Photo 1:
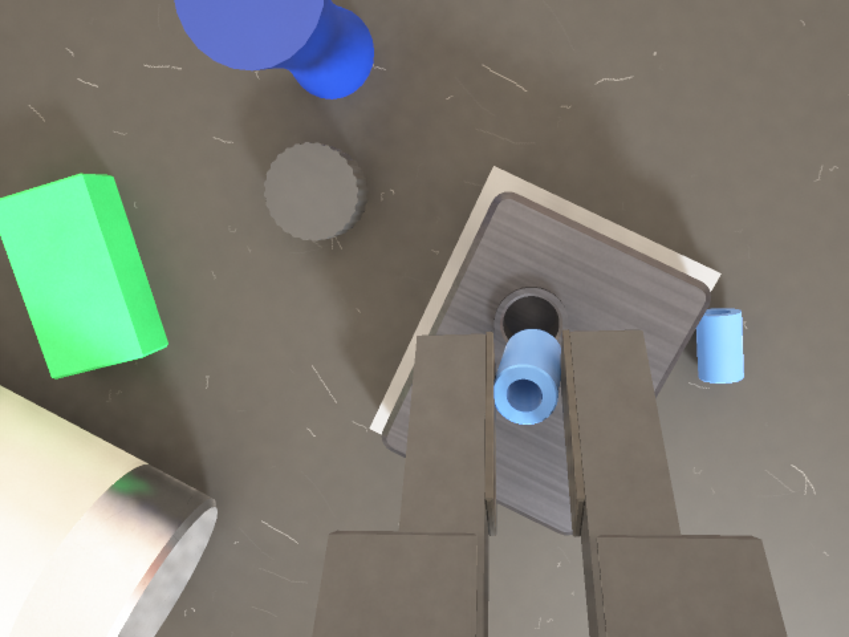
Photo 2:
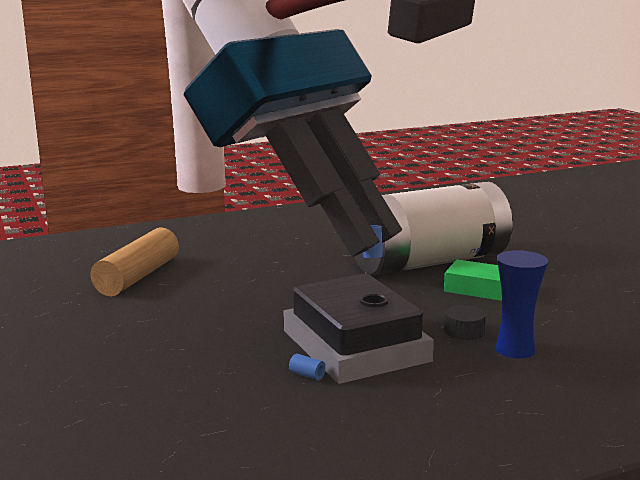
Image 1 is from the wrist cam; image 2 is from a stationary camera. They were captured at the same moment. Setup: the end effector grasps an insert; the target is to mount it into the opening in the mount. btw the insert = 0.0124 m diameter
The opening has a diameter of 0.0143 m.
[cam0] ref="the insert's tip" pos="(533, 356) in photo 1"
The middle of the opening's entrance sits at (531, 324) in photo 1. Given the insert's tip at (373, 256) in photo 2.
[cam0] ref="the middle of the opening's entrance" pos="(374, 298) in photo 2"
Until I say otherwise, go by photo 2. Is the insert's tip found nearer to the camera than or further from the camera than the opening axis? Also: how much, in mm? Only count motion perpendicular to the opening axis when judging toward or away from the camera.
Further, 1.2 mm
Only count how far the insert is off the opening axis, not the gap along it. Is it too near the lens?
No
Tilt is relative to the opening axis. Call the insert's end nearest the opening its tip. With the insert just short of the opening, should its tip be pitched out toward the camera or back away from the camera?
Back away from the camera
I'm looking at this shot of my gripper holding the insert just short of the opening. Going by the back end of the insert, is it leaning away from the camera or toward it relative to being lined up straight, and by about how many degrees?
Away from the camera, 10°
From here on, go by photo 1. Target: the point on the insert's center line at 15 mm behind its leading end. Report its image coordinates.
(526, 385)
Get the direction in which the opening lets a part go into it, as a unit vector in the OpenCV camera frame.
[0.12, -0.18, 0.98]
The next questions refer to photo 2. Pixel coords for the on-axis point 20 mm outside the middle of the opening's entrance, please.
(374, 270)
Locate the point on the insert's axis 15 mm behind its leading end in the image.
(372, 233)
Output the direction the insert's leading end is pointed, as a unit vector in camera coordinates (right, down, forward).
[0.05, 0.99, 0.15]
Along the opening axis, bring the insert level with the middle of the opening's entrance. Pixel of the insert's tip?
(372, 297)
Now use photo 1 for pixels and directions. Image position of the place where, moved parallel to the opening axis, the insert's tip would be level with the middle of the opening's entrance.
(529, 330)
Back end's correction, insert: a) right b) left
a
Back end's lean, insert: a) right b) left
b
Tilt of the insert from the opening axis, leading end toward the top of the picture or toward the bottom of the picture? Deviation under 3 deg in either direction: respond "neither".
Up
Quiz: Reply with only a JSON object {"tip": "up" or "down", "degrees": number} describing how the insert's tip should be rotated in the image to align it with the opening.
{"tip": "down", "degrees": 9}
